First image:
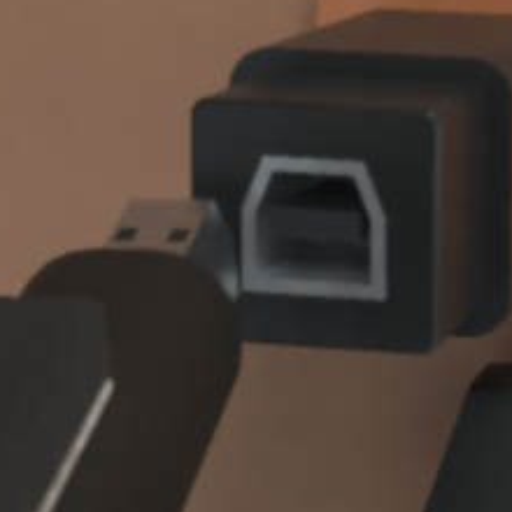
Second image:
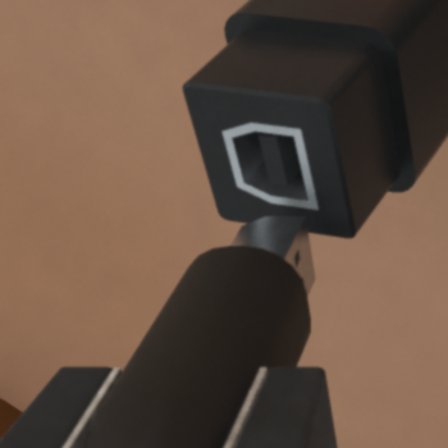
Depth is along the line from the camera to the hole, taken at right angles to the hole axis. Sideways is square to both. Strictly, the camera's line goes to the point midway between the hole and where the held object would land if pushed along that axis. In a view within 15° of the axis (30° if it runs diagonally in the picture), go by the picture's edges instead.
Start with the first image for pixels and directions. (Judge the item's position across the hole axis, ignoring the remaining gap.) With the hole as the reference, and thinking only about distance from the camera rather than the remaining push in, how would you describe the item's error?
Further from the camera than the target
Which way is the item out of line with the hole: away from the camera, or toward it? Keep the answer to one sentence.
It is out of line away from the camera.
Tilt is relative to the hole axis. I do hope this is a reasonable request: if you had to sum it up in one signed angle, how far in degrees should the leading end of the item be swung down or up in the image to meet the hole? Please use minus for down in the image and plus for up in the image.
-17°
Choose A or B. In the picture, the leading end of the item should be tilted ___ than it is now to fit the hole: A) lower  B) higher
A
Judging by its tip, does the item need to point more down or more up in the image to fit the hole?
down
